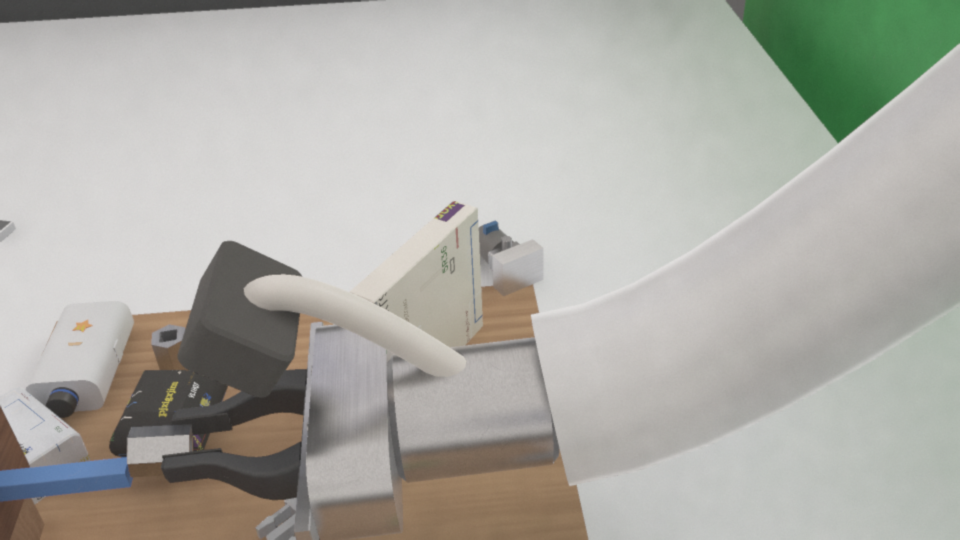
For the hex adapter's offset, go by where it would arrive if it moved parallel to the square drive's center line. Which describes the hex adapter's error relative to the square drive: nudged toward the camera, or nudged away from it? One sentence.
It's nudged toward the camera.

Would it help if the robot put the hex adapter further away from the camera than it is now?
Yes

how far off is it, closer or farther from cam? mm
closer, 4 mm

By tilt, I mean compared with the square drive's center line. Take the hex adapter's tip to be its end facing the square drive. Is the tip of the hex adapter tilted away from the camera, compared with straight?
No

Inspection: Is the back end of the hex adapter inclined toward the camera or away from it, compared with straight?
The back end is inclined 9° away from the camera.

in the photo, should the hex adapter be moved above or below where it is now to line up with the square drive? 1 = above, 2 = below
2

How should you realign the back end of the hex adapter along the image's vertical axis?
Tilt it up
